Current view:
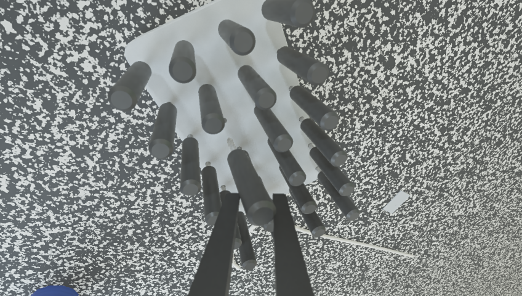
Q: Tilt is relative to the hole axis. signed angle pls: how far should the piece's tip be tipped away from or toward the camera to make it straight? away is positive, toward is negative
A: -7°

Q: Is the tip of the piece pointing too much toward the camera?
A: No

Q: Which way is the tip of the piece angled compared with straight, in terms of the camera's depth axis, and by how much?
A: Away from the camera, 7°

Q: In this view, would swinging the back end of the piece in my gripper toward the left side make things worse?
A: No

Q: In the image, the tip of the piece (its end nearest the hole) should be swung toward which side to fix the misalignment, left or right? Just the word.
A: right

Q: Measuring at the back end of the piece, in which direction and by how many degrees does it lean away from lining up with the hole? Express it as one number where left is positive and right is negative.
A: -3°
